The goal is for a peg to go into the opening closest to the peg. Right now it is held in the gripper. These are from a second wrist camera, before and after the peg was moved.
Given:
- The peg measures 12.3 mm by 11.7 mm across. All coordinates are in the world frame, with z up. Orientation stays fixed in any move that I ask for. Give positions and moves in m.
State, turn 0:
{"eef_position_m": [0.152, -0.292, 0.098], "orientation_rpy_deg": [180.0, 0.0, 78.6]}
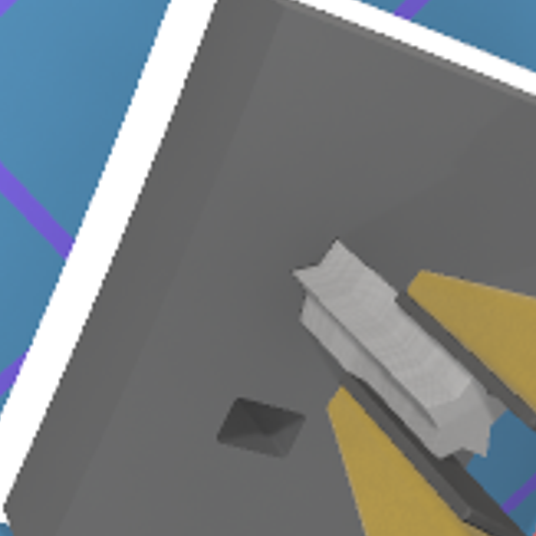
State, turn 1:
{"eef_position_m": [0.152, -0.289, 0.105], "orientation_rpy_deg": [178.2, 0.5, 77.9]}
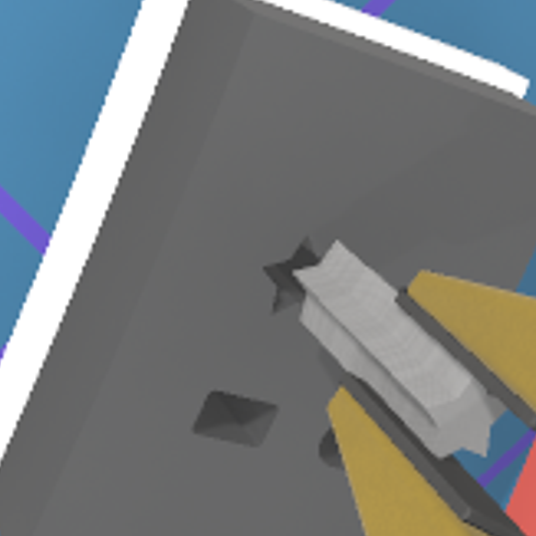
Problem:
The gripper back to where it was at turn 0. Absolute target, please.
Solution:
[0.152, -0.292, 0.098]

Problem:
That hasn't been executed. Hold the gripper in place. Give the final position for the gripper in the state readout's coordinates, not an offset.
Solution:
[0.152, -0.289, 0.105]
